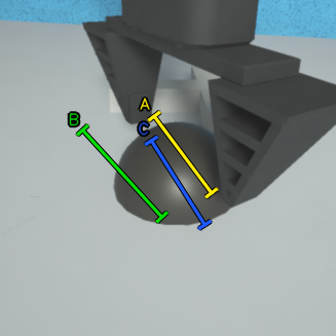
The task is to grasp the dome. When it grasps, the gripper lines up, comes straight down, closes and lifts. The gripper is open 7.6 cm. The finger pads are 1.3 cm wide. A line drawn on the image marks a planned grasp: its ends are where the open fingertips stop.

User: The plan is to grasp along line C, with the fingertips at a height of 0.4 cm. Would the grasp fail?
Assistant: No
